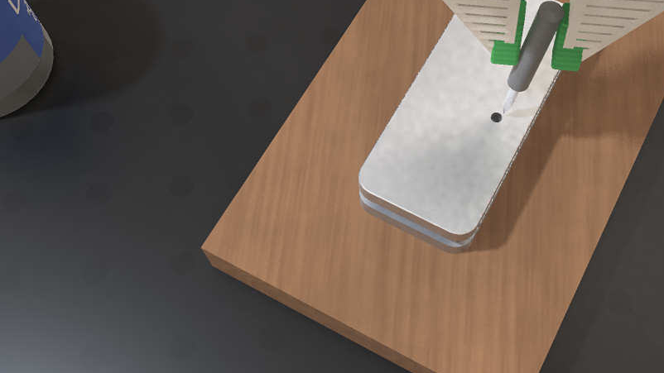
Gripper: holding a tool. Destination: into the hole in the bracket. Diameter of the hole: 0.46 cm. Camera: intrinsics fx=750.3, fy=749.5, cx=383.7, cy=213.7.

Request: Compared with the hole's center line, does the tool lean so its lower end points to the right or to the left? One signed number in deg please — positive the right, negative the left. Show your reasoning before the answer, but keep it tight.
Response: Lower end at (503, 112)
50 mm back along its center line: (539, 36)
If it were straight, that would be at (527, 36)
The difference has a component of 12.2 px to the right
At about 3.04 px/mm, that's 12.2 / 3.04 = 4.0 mm
Its rear end leans asin(4.0 / 50) = 5° that way, so its lower end points to the left
So: -5

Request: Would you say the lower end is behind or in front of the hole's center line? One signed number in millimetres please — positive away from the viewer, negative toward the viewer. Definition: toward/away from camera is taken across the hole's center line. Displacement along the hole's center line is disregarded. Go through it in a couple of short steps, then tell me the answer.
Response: Lower end at (503, 112), hole at (496, 117)
Gap along the axis ≈ 2.4 mm
Pushed straight in, it lands at (502, 115)
Its miss has a component of 3.4 px away from the viewer
Scale that way ≈ 2.19 px/mm
Offset = 3.4 / 2.19 = 1.6 mm
So: 1.6

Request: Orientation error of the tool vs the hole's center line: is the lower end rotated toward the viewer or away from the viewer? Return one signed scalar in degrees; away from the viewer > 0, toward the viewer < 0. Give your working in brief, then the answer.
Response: Lower end at (503, 112)
50 mm back along its center line: (539, 36)
If it were straight, that would be at (527, 36)
The difference has a component of 3.2 px away from the viewer
At about 2.49 px/mm, that's 3.2 / 2.49 = 1.3 mm
Its rear end leans asin(1.3 / 50) = 1° that way, so its lower end points toward the viewer
So: -1
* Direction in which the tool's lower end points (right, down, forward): [-0.09, 0.38, 0.92]
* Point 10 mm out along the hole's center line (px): (500, 104)
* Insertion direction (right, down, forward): [-0.01, 0.38, 0.92]
